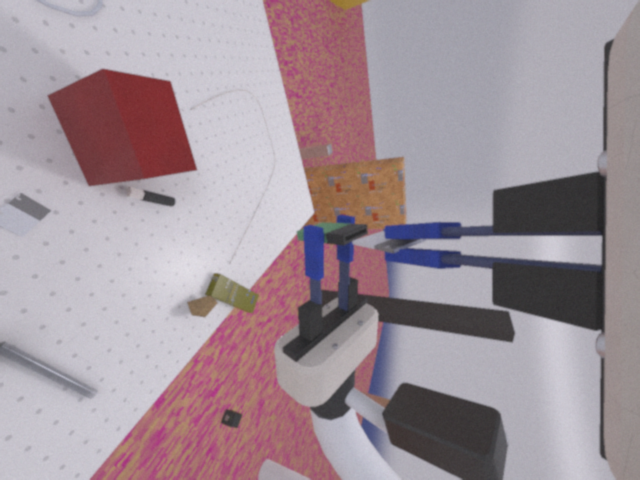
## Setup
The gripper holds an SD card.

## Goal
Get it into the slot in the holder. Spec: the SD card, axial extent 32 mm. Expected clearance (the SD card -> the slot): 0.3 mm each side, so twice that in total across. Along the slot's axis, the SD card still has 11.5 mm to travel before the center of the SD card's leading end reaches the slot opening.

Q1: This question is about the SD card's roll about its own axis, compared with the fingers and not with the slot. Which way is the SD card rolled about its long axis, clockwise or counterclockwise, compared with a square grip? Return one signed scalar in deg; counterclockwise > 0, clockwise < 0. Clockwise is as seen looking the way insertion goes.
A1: 14.3
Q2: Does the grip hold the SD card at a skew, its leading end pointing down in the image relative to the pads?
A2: no
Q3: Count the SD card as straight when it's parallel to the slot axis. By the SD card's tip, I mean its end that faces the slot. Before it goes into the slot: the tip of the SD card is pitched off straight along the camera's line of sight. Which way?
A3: Away from the lens
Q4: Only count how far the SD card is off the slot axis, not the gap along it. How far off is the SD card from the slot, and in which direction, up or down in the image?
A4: 1 mm down
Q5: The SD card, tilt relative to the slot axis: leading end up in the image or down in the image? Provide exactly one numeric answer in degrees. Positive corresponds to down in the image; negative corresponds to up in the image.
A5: -3.3
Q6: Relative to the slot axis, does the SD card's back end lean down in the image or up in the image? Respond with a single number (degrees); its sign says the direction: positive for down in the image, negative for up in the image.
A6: 3.3
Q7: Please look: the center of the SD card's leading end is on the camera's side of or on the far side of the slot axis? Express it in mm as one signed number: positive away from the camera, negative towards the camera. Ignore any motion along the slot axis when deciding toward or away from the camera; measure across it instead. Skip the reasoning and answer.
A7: -4
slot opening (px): (356, 234)
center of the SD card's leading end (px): (368, 237)
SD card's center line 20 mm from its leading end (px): (392, 241)
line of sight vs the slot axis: 56.6°
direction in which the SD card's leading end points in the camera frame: [-0.50, -0.12, 0.86]
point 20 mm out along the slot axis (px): (384, 236)
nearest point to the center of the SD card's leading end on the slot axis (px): (371, 235)
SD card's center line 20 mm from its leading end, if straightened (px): (399, 240)
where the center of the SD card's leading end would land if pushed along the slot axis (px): (352, 236)
